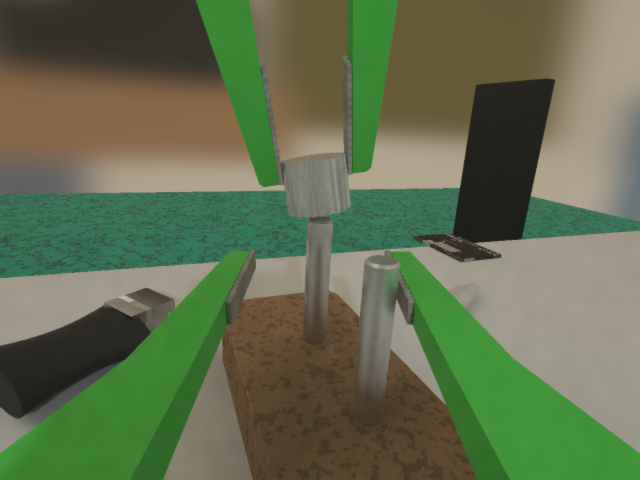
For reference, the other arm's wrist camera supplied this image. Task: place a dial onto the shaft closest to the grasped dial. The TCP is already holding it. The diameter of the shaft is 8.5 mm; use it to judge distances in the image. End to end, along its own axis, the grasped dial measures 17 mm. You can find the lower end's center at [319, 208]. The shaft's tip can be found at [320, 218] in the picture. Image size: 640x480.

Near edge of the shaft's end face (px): [320, 221]
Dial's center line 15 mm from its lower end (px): [313, 163]
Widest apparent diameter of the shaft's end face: 21 px
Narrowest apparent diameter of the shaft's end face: 5 px
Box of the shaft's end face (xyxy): [309, 216, 331, 221]
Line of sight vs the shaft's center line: 76 deg
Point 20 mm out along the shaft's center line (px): [323, 157]
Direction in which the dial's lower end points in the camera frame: [0.13, 0.94, 0.32]
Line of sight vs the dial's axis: 76 deg
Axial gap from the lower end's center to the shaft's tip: 2.9 mm
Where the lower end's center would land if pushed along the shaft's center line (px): [319, 216]
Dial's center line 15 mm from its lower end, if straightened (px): [322, 163]

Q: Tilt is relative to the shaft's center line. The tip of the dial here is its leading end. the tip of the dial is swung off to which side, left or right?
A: right

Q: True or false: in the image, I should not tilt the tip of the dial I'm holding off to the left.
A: False

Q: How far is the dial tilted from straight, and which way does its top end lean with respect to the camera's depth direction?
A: 2 degrees, top end toward the camera

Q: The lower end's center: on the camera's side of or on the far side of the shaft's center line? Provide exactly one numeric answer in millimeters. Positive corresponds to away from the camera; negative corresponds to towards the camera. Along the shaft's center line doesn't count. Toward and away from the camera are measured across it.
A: 2.3

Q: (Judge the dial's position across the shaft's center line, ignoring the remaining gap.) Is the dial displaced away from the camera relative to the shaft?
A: Yes
